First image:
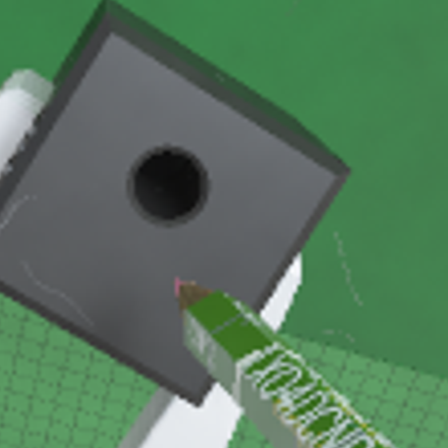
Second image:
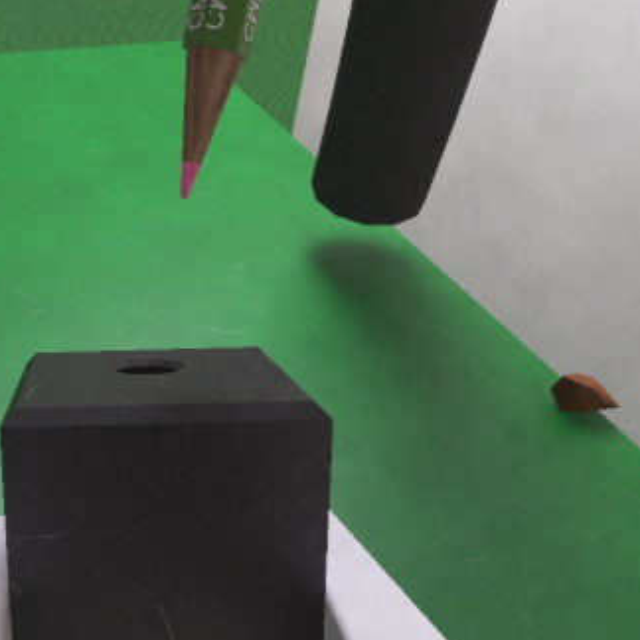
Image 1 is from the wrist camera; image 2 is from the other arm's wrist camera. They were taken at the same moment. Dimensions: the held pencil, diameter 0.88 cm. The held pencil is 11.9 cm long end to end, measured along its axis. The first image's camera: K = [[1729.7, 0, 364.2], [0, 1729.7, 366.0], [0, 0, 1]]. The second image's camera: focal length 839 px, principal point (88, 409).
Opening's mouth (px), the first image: (168, 186)
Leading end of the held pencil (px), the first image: (177, 282)
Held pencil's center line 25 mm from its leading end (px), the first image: (232, 341)
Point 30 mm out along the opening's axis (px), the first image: (177, 220)
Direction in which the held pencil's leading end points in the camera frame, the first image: [-0.35, -0.31, 0.88]
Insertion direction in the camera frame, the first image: [-0.15, -0.24, 0.96]
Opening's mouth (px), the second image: (147, 366)
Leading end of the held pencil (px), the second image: (183, 198)
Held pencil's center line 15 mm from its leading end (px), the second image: (208, 82)
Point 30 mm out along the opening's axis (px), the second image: (144, 159)
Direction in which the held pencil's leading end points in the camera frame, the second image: [-0.19, 0.96, 0.21]
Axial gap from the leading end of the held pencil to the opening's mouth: 25 mm
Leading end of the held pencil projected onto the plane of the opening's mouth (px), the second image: (184, 376)
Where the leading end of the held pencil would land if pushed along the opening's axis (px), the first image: (169, 249)
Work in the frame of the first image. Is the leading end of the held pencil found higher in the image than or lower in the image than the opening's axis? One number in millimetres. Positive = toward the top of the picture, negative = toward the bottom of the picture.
-9
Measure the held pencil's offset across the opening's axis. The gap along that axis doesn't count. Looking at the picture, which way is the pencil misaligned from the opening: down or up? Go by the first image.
Down
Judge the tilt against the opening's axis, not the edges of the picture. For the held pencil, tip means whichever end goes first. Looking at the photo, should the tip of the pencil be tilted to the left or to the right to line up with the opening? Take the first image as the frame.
To the right.
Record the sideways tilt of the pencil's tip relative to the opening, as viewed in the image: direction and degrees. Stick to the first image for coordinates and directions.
Left, 12°
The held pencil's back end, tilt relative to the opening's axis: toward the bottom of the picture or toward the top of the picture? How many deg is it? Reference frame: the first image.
Down, 5 degrees
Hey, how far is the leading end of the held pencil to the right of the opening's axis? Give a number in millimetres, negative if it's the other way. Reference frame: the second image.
5
